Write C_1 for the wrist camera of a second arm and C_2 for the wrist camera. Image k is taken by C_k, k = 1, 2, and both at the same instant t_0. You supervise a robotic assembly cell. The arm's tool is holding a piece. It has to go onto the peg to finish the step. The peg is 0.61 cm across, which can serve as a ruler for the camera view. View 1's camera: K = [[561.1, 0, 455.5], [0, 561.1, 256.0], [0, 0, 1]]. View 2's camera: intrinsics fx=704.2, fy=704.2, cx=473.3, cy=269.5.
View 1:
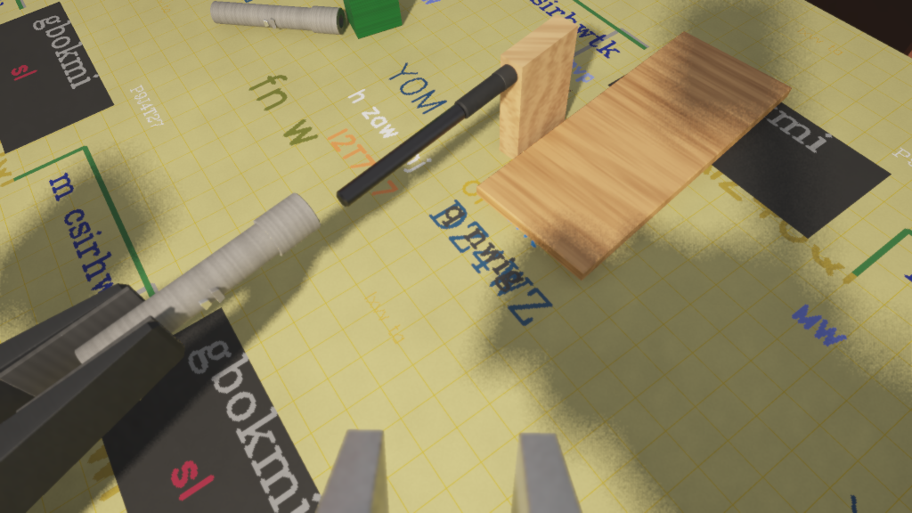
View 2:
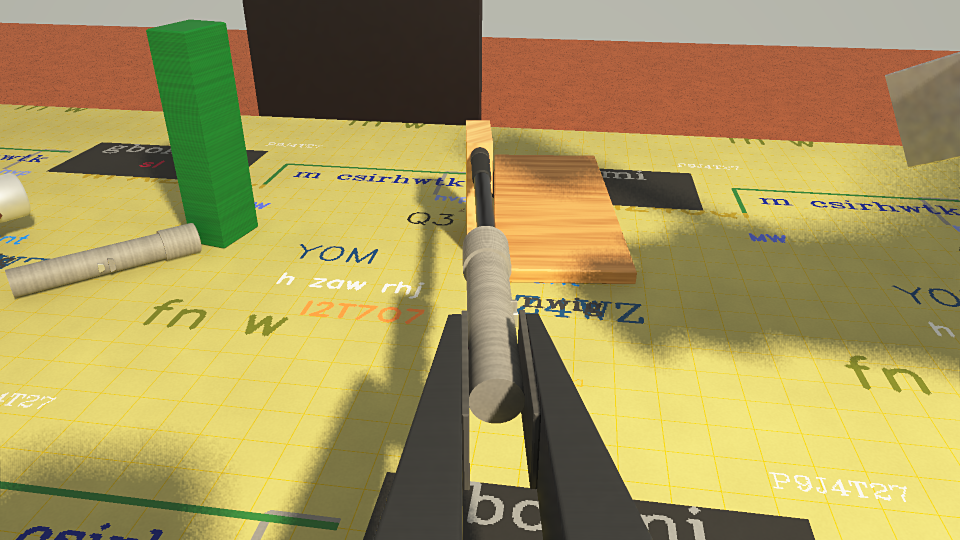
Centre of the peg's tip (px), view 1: (340, 200)
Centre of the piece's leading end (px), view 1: (307, 209)
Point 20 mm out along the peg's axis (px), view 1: (289, 238)
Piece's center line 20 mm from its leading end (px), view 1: (251, 249)
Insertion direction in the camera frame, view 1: [0.71, -0.62, 0.34]
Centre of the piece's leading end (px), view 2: (485, 246)
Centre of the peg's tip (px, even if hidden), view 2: (487, 244)
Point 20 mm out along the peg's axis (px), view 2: (490, 276)
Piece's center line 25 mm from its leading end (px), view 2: (488, 289)
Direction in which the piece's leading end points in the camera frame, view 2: [-0.02, -0.47, 0.88]
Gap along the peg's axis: 10.9 mm
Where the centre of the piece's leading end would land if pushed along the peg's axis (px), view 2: (484, 229)
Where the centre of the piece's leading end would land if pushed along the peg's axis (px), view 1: (335, 189)
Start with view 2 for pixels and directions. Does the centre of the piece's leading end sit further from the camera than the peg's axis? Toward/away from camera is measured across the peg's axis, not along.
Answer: No
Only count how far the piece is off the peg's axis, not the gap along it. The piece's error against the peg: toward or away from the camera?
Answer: Toward
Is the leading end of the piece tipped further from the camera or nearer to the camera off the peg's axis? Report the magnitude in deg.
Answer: Further, 1 deg
